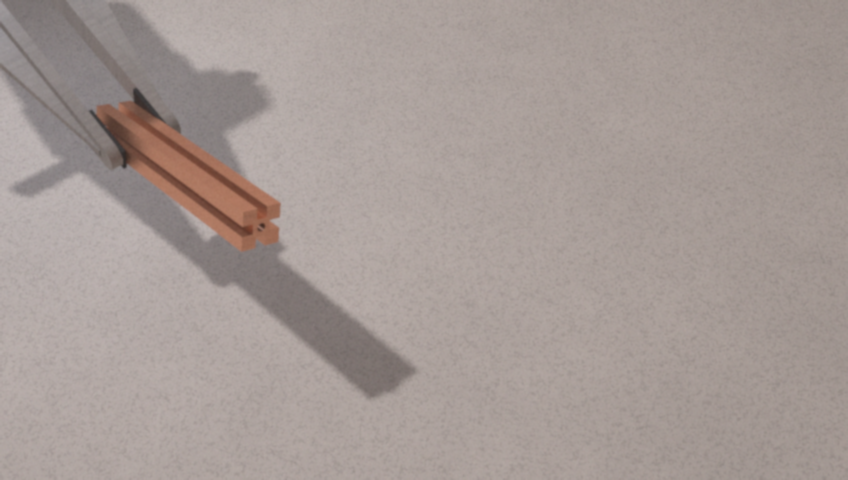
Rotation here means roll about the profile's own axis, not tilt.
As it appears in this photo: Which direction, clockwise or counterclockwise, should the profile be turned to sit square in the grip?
Counterclockwise

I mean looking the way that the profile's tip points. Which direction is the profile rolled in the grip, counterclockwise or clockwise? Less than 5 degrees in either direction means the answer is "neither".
Counterclockwise

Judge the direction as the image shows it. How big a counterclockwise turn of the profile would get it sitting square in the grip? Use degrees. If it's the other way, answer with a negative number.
19

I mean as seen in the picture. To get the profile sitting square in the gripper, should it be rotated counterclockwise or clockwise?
Counterclockwise
